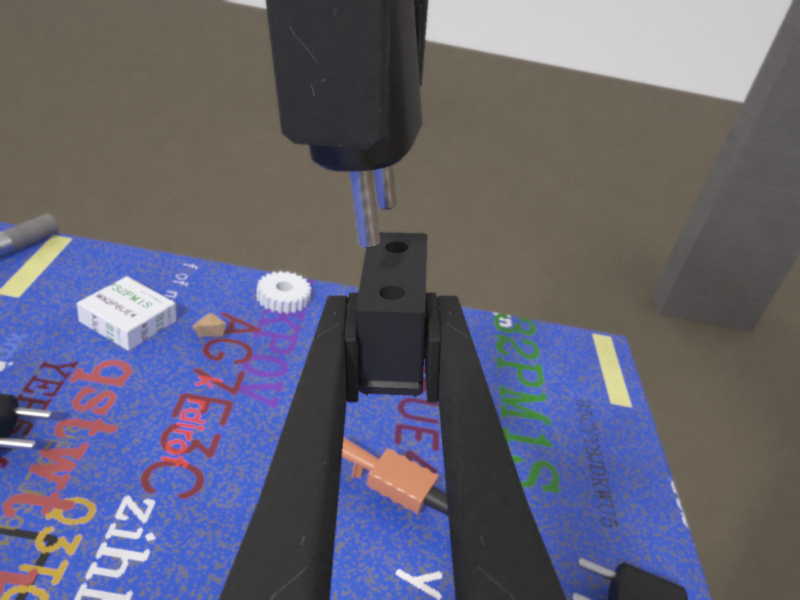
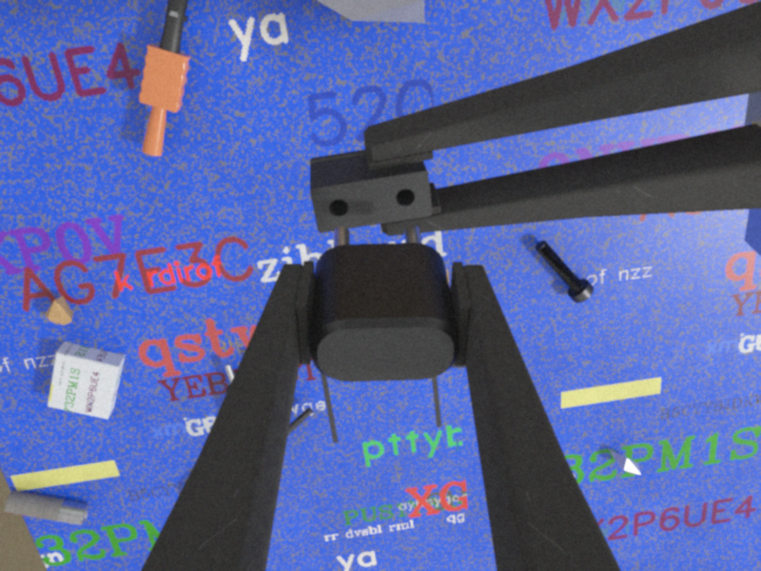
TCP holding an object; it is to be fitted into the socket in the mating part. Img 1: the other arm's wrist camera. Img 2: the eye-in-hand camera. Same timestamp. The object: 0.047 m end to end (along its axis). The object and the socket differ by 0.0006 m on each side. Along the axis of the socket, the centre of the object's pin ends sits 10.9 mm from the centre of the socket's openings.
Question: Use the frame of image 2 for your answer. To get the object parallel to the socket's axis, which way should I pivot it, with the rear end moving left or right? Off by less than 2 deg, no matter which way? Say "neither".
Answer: right

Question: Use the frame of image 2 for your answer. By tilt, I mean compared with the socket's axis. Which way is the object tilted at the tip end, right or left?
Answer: Right

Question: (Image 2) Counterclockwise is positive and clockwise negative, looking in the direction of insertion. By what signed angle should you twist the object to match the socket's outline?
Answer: +7.0°

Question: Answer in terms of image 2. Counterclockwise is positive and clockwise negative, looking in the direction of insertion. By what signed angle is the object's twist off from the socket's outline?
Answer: -7.0°

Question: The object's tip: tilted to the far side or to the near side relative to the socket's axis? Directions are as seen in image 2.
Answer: near side

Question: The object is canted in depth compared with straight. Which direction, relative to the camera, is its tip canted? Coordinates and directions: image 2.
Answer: Toward the camera

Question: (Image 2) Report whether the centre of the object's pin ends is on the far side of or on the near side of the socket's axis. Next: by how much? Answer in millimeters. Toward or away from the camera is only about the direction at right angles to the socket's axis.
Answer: far side, 3.3 mm

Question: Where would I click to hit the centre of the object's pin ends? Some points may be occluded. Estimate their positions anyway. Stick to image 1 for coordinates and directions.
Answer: (379, 224)

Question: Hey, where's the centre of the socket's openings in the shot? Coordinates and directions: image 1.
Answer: (394, 268)

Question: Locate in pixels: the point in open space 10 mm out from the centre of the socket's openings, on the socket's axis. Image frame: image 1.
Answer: (394, 228)

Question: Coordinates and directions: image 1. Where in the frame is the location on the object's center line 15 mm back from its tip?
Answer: (371, 156)

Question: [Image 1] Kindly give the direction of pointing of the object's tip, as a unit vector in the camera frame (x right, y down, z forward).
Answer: [0.09, 0.86, 0.51]

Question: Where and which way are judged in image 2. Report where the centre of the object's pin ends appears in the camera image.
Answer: (376, 231)

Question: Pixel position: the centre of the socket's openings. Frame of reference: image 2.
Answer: (372, 202)

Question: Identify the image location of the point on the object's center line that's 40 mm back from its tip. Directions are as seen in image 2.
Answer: (384, 334)

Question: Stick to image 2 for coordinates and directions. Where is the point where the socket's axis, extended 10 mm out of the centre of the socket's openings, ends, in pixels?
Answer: (375, 219)

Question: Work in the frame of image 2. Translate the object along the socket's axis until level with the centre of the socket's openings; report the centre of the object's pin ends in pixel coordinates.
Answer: (373, 213)

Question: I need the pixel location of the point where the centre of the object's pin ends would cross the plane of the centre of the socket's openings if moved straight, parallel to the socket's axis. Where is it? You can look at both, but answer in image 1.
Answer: (379, 268)

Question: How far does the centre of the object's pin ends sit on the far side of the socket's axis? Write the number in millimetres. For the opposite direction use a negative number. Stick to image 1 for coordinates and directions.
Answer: 0.2
